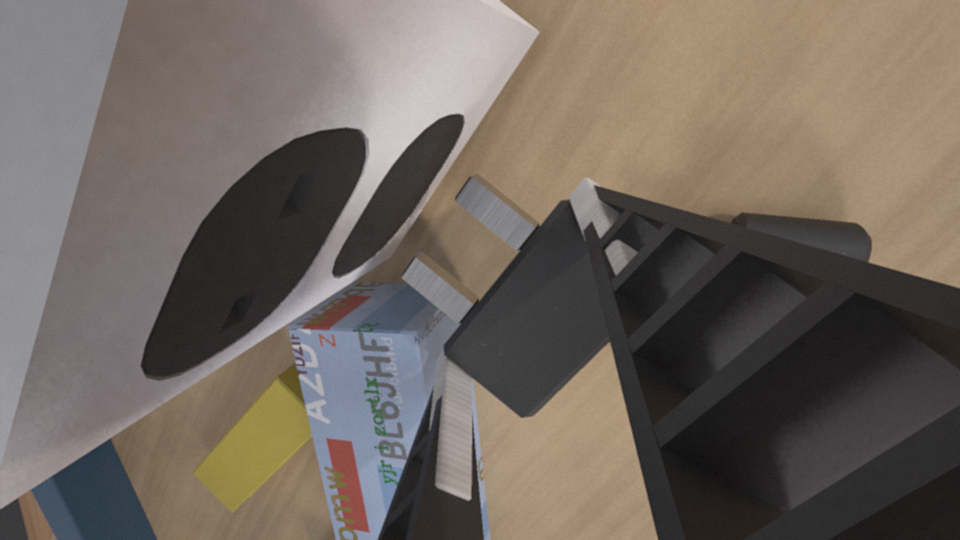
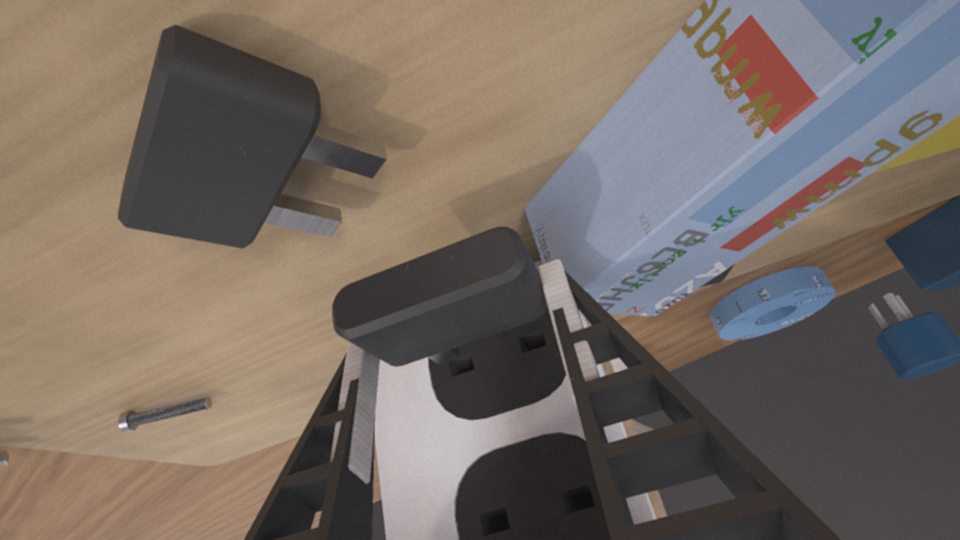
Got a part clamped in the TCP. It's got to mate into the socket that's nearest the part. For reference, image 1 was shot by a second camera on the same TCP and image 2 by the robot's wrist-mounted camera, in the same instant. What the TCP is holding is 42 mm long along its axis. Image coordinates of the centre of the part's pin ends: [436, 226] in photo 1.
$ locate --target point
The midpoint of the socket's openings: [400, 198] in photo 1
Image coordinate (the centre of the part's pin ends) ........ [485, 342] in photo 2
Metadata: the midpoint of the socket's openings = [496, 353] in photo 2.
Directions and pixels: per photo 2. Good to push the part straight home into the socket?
Yes. It's lined up and straight, so guide it straight in.
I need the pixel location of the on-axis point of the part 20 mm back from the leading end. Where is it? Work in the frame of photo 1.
[509, 285]
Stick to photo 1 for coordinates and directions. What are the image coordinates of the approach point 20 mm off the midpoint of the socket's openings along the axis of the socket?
[473, 257]
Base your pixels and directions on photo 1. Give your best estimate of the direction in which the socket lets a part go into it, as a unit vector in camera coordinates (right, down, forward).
[-0.78, -0.63, 0.03]
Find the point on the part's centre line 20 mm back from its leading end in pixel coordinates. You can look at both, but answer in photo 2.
[458, 317]
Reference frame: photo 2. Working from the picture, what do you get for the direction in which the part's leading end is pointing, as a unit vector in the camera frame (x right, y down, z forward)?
[0.33, 0.42, 0.85]
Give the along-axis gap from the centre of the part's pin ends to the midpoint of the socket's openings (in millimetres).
9.7
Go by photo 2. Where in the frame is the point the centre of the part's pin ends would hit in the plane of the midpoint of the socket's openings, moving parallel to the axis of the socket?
[495, 352]
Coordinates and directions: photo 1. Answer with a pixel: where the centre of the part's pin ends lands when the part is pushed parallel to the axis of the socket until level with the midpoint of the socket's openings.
[401, 198]
